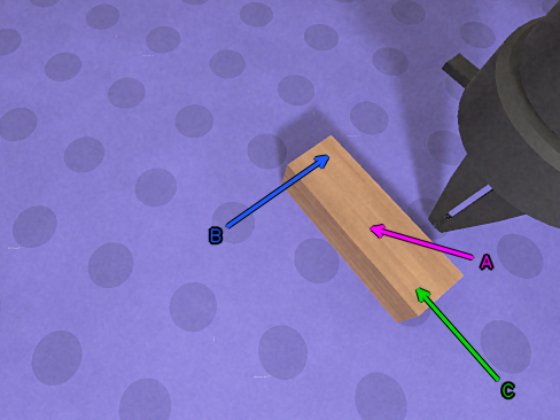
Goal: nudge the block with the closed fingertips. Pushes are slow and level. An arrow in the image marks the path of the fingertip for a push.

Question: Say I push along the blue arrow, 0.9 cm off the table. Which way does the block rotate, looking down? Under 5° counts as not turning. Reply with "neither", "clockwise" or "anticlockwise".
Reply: clockwise
